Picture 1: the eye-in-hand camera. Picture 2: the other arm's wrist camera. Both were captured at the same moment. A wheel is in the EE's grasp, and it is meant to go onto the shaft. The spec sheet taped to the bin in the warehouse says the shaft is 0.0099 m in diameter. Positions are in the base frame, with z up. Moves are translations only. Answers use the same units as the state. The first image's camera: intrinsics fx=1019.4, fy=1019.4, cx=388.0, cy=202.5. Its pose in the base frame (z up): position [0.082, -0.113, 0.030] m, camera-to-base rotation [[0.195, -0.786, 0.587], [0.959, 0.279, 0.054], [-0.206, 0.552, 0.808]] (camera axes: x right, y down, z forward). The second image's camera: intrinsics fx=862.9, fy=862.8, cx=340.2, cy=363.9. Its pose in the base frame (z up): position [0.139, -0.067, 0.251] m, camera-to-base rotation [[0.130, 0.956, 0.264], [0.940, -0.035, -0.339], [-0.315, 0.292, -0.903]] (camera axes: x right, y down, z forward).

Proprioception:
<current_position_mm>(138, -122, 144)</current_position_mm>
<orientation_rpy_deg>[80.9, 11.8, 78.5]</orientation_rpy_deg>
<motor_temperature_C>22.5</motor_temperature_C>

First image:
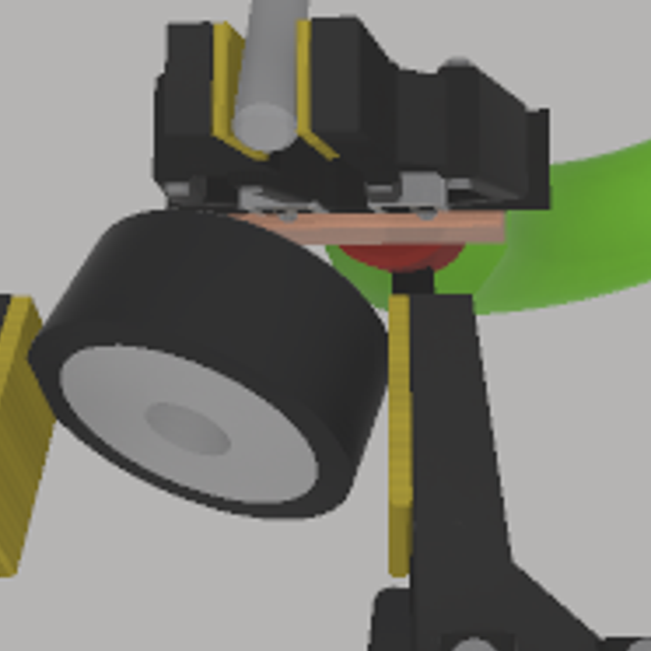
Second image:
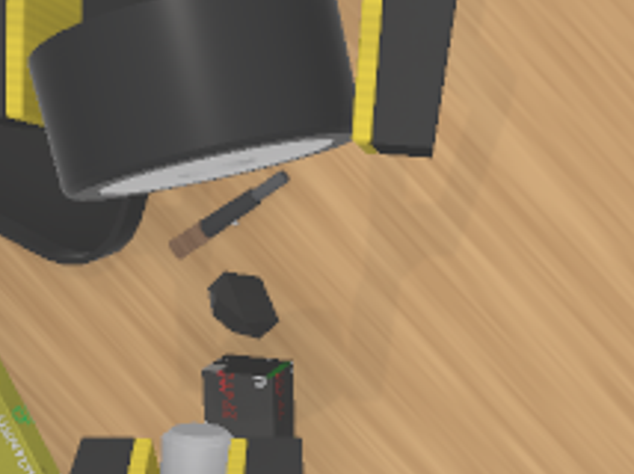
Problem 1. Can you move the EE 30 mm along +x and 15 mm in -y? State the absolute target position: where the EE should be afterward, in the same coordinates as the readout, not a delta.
(168, -137, 144)
